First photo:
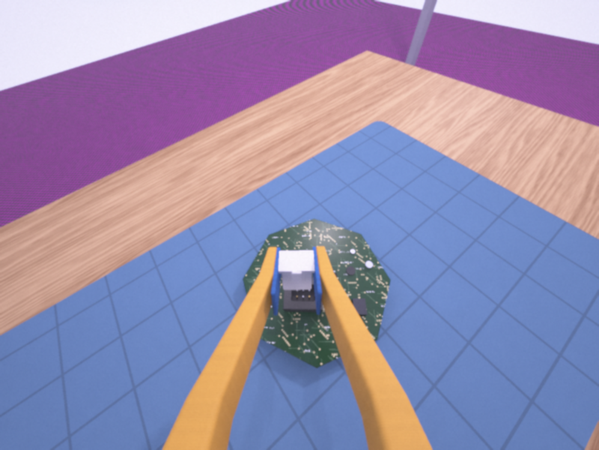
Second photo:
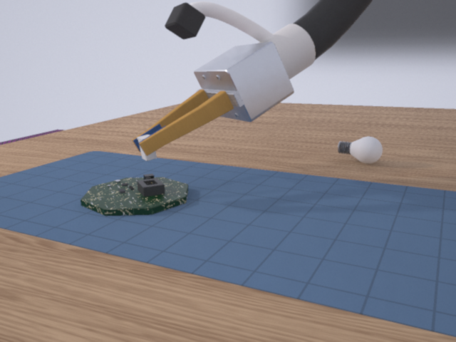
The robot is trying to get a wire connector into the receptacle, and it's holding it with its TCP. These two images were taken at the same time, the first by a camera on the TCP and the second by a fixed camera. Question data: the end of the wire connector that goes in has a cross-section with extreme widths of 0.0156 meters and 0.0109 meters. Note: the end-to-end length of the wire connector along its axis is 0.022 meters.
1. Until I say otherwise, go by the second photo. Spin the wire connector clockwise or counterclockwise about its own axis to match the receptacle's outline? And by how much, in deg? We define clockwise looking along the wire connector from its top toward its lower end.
clockwise, 3°
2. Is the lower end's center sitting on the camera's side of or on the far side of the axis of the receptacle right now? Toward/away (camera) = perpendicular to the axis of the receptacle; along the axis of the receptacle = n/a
camera's side
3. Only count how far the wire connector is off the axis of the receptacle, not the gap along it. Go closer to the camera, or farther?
Farther.
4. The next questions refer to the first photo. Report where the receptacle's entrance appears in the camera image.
[303, 292]
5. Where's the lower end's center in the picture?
[297, 280]
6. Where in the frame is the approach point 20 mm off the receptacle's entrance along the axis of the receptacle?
[301, 283]
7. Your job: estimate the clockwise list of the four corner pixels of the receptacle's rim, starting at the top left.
[291, 284], [314, 284], [315, 301], [290, 301]
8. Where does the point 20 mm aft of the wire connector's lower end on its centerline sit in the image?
[296, 262]
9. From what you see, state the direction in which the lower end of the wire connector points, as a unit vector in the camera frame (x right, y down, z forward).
[0.01, 0.64, 0.77]
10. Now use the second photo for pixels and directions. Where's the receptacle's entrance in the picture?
[150, 182]
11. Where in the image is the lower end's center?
[149, 158]
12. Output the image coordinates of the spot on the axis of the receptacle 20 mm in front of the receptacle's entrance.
[149, 163]
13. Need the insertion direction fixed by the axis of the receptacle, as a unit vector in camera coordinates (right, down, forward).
[0.01, 0.96, 0.26]
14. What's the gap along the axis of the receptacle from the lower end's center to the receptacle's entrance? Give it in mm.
25 mm
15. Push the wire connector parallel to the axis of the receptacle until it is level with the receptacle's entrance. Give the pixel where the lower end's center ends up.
[151, 183]
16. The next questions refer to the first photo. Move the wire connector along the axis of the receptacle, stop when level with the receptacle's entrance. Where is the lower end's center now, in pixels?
[299, 292]
